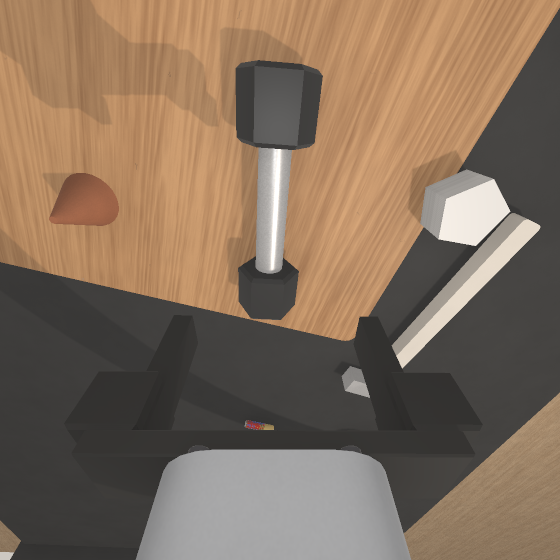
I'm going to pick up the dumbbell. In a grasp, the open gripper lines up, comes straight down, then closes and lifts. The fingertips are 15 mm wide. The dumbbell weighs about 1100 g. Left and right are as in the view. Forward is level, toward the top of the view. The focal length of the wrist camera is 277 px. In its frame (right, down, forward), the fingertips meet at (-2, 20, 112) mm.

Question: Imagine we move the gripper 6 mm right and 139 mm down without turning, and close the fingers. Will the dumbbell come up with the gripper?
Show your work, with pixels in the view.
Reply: Open fingertips: (244, 213) and (323, 214)
Their height above the table: 19 mm
Way in: clear.
The fingers overlap it by 17 mm from their tips.
Width at the pads: 23 mm
Once gripped, the pads press on it head-on.
Weight: about 1100 g
Center of mass: (271, 212), 2 mm horizontally from the middle of where it's gripped
The pads can hold that.
Answer: Yes.

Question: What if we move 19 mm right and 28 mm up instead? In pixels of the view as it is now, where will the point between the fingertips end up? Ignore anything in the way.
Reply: (334, 389)

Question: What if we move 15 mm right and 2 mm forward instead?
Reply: (313, 326)

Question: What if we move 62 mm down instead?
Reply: (276, 258)

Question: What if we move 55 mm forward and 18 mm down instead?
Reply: (275, 178)
